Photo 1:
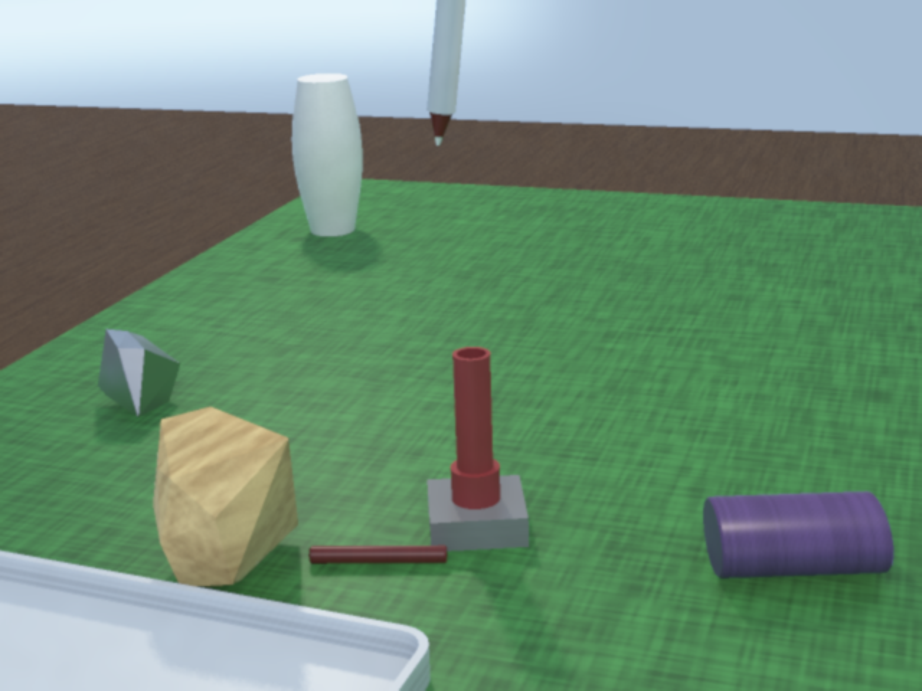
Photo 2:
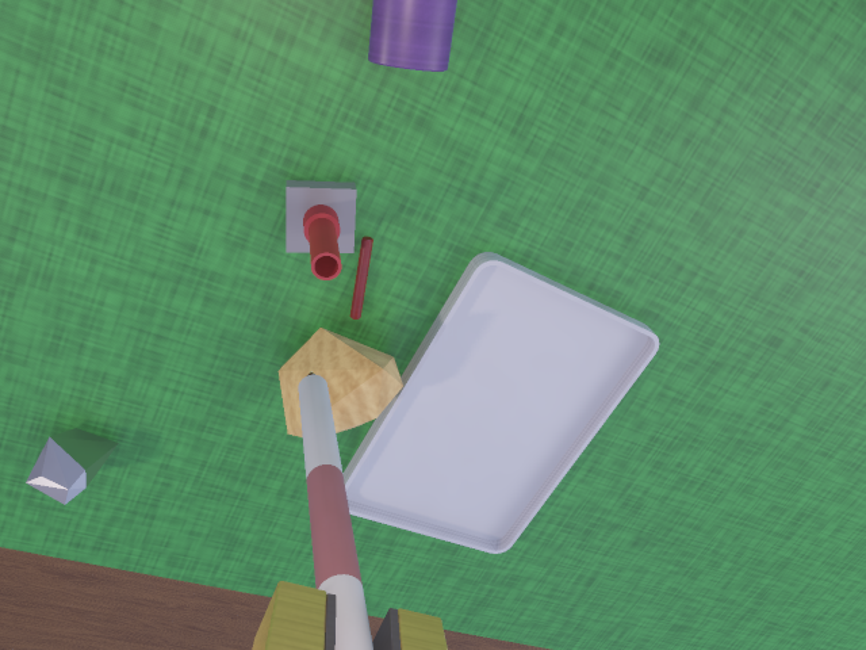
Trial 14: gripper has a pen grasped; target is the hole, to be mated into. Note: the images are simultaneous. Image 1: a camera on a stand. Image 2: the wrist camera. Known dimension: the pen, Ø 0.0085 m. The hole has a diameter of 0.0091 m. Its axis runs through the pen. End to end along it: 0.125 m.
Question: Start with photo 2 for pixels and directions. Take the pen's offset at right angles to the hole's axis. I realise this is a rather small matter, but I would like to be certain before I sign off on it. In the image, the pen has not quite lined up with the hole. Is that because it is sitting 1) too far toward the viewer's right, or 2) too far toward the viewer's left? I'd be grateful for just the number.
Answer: 2

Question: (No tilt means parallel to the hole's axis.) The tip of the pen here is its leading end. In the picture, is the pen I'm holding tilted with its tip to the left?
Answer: Yes

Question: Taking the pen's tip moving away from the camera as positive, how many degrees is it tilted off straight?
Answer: 7°

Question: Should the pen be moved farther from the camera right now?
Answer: No

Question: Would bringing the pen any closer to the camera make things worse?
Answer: No

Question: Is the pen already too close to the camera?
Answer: No
